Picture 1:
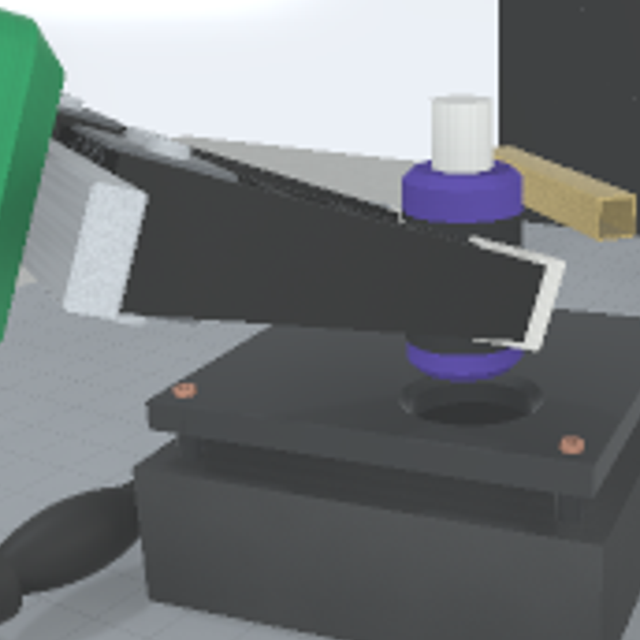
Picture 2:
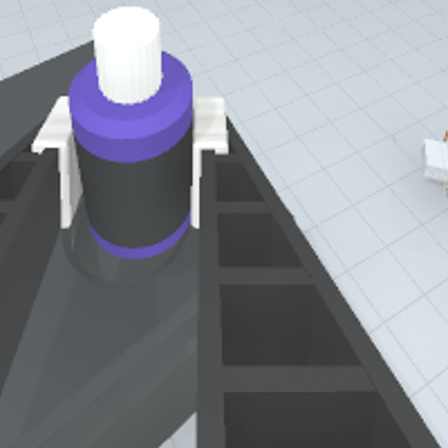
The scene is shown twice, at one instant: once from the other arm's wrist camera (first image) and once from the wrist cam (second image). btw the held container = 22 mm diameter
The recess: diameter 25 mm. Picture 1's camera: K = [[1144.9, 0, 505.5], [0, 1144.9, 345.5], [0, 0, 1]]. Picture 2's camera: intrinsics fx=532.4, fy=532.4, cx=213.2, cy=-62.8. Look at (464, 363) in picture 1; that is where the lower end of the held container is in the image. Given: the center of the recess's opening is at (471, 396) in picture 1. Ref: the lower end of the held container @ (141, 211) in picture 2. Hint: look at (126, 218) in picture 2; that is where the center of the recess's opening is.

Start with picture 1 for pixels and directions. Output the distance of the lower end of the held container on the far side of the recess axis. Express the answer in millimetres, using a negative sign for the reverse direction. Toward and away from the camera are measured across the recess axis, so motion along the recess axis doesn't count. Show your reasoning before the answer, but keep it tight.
Picture 1: leading end at (464, 363), recess at (471, 396)
Picture 2: leading end at (141, 211), recess at (126, 218)
Let g be the gap along the axis, d the offset away from picture 1's camera, and s the offset to the right in picture 1
s ≈ -1.3 mm
In picture 1 it looks 6.2 mm out along the axis: 0.92 g + 0.38 d = 6.2
In picture 2 it looks 3.1 mm across the axis (right is positive): -0.71 d + 0.7 s = 3.1
Solving: g = 9.1 mm, d = -5.6 mm
Answer: -5.6
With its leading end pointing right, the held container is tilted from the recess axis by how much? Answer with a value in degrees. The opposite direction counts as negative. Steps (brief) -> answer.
Leading end at (464, 363)
30 mm back along its center line: (463, 210)
If it were straight, that would be at (463, 210)
The difference has a component of 0.0 px left
At about 5.48 px/mm, that's 0.0 / 5.48 = 0.0 mm
Its upper end leans asin(0.0 / 30) = 0° that way
Answer: 0
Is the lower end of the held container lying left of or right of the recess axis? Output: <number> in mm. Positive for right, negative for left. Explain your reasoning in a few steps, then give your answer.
Leading end at (464, 363), recess at (471, 396)
Gap along the axis ≈ 9.0 mm
Pushed straight in, it lands at (465, 407)
Its miss has a component of 6.5 px left
Scale that way ≈ 5.09 px/mm
Offset = 6.5 / 5.09 = 1.3 mm
Answer: -1.3
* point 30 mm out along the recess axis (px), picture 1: (470, 249)
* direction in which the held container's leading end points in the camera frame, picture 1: [0.00, 0.94, 0.34]
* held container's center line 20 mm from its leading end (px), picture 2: (136, 148)
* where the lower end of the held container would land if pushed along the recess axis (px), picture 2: (143, 236)
